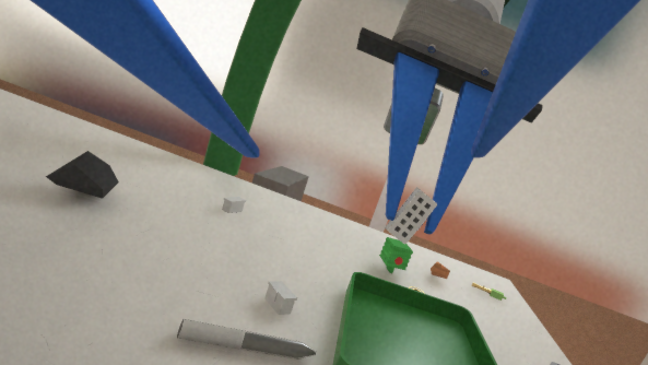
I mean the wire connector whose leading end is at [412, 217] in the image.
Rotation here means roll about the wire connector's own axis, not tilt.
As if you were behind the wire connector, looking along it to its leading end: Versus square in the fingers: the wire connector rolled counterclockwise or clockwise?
counterclockwise
